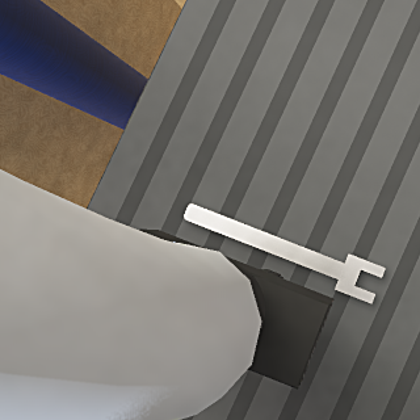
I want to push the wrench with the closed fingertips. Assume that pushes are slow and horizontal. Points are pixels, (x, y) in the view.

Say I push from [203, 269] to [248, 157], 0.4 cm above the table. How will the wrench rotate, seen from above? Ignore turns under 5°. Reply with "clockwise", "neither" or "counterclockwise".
clockwise
